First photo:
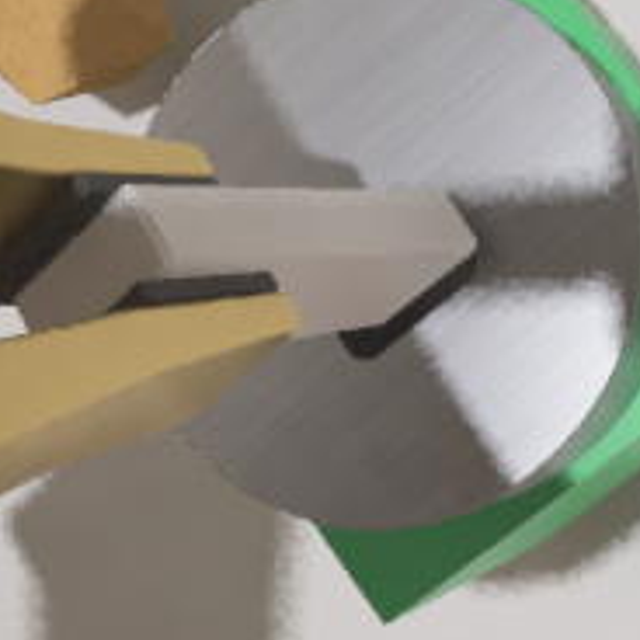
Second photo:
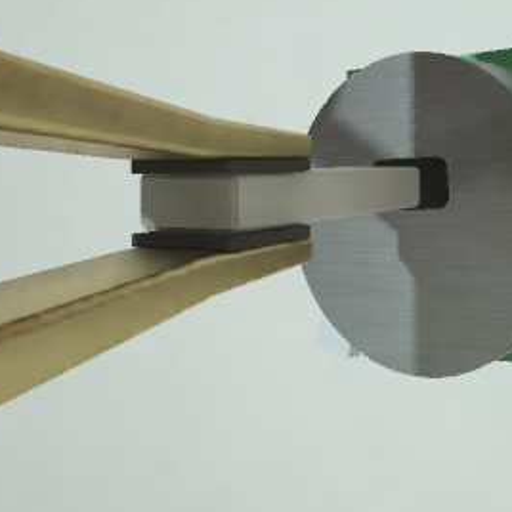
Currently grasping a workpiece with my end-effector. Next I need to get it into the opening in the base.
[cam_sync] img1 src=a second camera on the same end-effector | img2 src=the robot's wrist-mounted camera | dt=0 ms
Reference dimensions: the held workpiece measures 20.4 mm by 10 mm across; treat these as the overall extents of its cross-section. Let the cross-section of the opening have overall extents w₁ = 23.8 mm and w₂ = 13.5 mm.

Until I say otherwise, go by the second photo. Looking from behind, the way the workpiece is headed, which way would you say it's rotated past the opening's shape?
Clockwise.
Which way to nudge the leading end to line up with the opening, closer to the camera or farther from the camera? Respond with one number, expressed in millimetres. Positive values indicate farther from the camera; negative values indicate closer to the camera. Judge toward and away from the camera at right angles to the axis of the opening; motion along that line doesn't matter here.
-4.9
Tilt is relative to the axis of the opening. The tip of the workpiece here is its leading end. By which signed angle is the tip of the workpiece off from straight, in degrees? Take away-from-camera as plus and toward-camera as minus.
+9°
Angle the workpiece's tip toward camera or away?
toward
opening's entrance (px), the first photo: (395, 283)
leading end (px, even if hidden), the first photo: (411, 259)
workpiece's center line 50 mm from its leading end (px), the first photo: (201, 274)
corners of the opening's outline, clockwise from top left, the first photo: (310, 296), (431, 195), (485, 269), (361, 370)
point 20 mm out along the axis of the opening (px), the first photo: (341, 276)
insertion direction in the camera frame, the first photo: [0.18, 0.08, 0.98]
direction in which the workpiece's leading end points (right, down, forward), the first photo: [0.31, -0.02, 0.95]
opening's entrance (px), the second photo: (409, 183)
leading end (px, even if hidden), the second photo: (384, 186)
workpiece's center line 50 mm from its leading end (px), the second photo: (259, 197)
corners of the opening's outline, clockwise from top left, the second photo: (371, 160), (446, 155), (449, 209), (373, 210)
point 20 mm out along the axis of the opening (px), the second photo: (358, 187)
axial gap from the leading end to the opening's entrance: 3.8 mm
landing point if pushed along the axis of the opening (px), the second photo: (393, 185)
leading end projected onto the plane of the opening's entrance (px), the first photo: (420, 260)
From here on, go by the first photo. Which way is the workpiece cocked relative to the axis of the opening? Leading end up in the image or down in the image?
up
